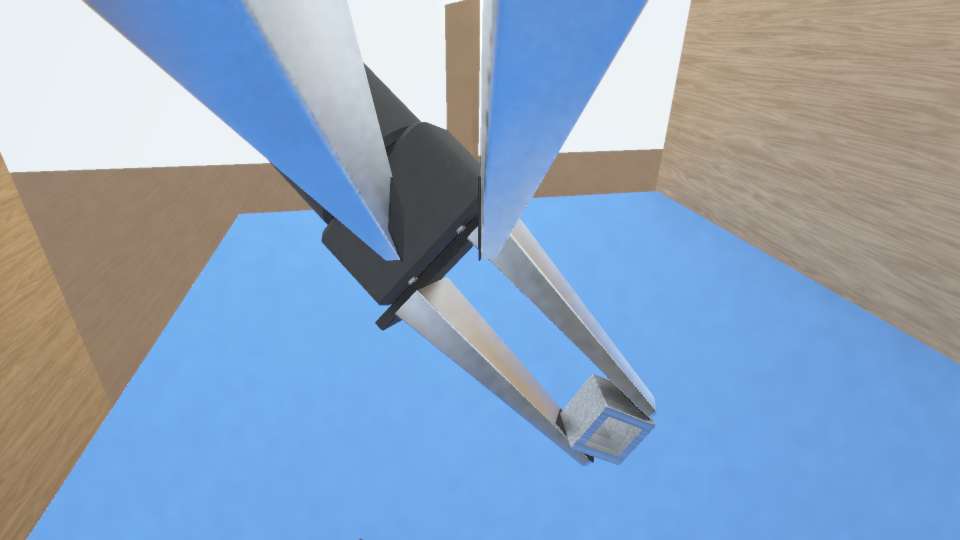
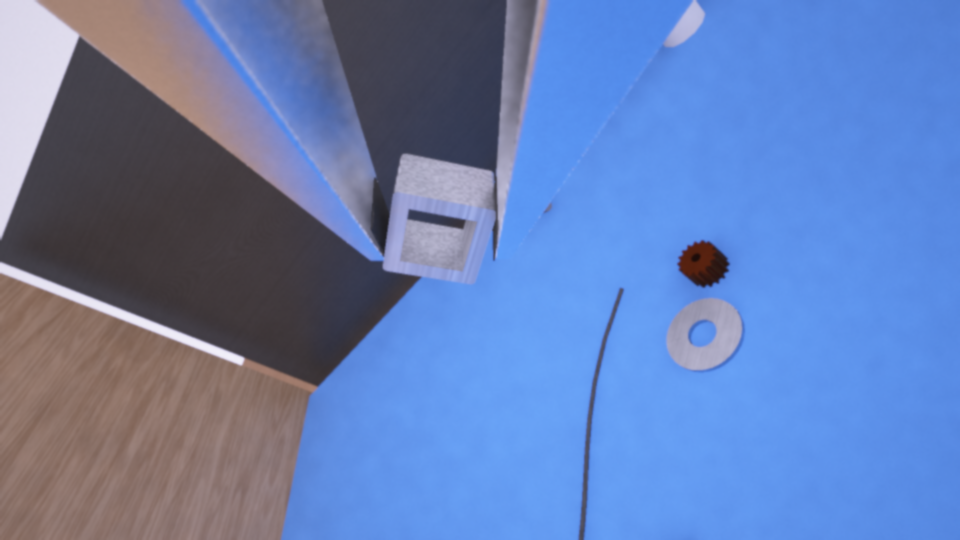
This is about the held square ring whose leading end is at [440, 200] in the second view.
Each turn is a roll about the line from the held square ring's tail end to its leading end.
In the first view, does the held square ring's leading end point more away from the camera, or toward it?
toward
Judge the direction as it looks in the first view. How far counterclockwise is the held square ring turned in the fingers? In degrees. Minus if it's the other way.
14
